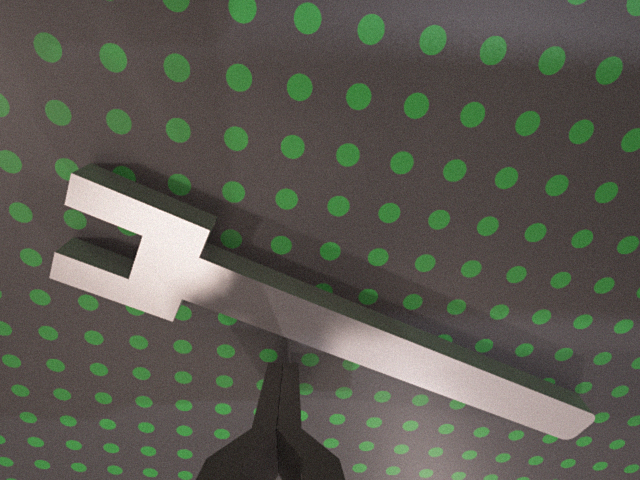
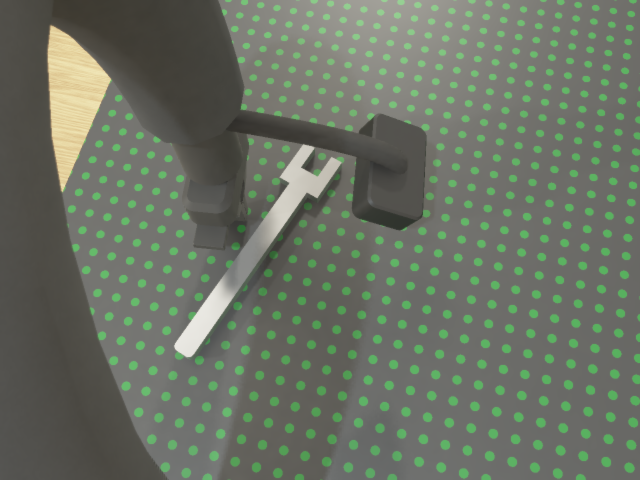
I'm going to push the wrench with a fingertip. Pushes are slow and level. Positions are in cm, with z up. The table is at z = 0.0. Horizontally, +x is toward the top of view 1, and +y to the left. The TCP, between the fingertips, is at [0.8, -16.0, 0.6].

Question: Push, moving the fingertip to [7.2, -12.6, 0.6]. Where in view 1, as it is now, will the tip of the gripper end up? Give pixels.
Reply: [162, 235]

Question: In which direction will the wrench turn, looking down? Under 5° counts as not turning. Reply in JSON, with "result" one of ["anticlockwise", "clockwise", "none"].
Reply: {"result": "clockwise"}
